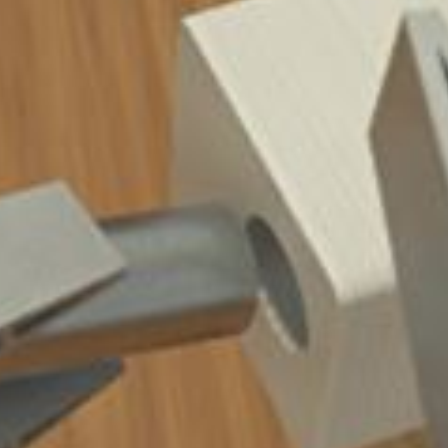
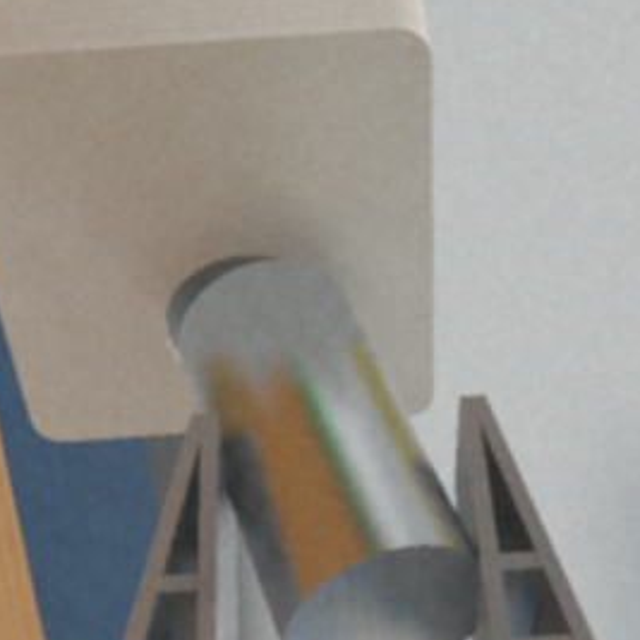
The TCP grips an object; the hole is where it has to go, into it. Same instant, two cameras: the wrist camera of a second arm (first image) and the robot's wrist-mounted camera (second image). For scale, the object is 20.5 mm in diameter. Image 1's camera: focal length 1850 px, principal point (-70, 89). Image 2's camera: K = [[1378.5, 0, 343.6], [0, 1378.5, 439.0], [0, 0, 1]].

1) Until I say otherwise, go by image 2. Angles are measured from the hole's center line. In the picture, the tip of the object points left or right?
left

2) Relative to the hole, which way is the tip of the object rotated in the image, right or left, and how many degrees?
Left, 15 degrees

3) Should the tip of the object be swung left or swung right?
It should be swung right.

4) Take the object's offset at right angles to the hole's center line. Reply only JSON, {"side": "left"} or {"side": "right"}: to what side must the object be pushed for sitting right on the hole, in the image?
{"side": "left"}

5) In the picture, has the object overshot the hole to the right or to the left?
It has overshot to the right.

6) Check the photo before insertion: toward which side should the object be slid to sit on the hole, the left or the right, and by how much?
The left, 1.2 mm

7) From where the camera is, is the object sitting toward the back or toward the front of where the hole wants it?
front
